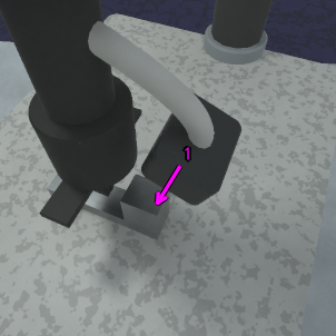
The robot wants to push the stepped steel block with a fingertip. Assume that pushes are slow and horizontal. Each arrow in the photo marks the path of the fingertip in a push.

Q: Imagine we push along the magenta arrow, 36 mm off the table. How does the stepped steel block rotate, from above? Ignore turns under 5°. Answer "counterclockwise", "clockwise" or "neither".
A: clockwise
